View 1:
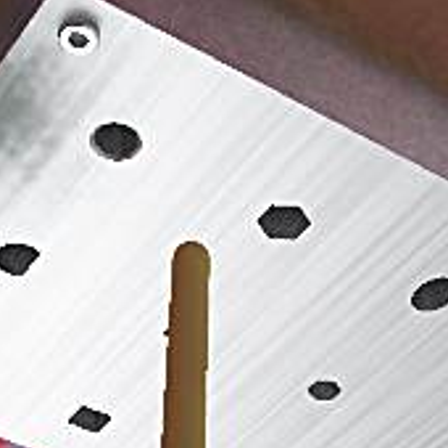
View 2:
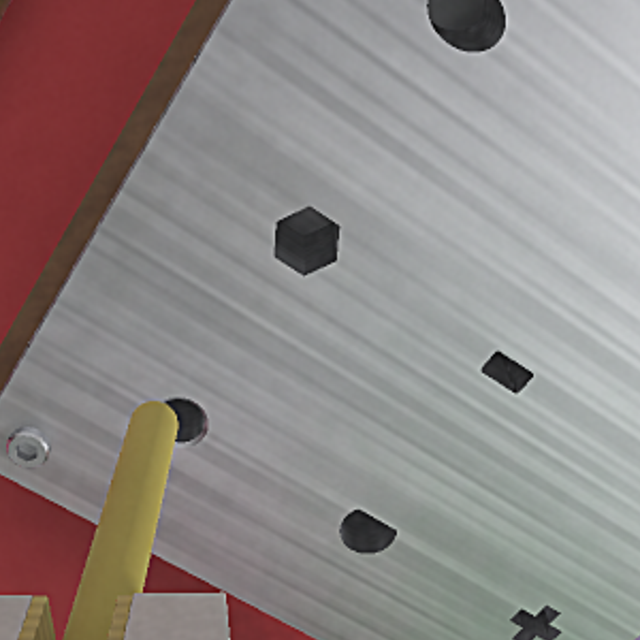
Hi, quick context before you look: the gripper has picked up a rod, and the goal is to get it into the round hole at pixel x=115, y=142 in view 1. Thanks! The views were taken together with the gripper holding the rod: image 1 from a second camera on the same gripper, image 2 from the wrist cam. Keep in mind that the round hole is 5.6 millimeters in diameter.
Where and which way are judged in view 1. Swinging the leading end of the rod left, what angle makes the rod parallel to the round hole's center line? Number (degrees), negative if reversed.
-1

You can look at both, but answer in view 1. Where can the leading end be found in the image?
(191, 245)

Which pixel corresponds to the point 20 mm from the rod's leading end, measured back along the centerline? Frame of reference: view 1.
(185, 393)

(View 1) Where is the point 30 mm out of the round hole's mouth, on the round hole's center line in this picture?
(86, 337)

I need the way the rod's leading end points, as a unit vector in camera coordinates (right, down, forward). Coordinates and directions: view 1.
[-0.02, -0.62, 0.78]

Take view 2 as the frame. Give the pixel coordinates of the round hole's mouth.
(179, 423)

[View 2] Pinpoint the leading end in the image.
(156, 413)

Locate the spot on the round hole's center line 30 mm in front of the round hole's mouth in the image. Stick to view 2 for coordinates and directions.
(144, 591)

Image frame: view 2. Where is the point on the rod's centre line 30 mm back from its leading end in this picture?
(103, 618)

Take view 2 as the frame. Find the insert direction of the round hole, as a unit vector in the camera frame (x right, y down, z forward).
[0.02, -0.53, 0.85]

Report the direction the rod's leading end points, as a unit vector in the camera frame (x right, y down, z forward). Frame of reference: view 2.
[0.02, -0.51, 0.86]

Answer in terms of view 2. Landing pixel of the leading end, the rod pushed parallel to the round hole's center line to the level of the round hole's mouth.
(175, 338)

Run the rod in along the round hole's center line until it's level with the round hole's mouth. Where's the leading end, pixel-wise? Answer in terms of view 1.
(199, 144)
